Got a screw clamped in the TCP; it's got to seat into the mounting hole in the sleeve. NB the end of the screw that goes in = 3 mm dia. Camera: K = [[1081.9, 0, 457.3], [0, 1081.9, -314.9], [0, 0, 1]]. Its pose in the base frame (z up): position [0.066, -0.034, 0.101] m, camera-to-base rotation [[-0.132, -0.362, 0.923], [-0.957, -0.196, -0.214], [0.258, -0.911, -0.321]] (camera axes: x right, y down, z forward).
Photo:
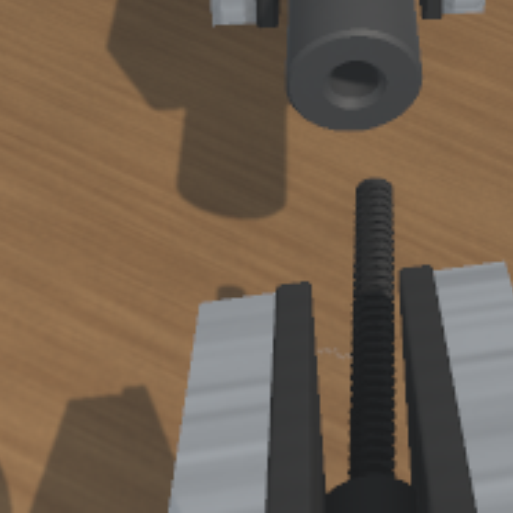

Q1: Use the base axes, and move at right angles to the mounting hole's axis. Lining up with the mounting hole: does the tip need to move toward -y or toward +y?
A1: +y
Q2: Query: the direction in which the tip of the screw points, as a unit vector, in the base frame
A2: [0.99, -0.04, 0.12]
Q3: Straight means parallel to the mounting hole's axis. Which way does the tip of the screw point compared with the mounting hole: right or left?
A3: Right
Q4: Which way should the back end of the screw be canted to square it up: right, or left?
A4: It should be canted right.
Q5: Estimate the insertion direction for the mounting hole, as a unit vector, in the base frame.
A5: [1.00, 0.00, 0.08]
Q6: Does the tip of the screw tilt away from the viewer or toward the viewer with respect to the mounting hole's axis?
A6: Toward
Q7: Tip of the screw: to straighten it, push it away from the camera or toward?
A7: Away
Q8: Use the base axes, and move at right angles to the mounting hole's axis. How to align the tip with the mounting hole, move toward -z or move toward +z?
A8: -z
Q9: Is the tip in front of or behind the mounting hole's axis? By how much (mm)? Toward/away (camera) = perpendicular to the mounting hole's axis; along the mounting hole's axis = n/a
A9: 1.4 mm in front
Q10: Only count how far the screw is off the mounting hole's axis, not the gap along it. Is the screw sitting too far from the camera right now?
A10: No
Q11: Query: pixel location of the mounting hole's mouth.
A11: [354, 85]
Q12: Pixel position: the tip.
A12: [374, 189]
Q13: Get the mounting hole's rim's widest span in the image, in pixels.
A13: 51
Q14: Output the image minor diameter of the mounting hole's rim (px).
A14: 37
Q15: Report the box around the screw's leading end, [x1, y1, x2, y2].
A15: [355, 176, 393, 201]
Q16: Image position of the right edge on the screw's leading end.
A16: [393, 188]
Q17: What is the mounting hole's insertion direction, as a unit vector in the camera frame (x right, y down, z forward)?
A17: [-0.11, -0.43, 0.89]
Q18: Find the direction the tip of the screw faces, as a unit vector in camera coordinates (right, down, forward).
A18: [-0.06, -0.46, 0.89]
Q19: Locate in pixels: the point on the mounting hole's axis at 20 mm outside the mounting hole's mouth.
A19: [361, 299]
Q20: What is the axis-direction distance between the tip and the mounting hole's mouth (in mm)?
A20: 12.0
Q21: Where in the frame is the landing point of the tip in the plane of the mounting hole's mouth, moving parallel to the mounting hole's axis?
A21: [368, 72]
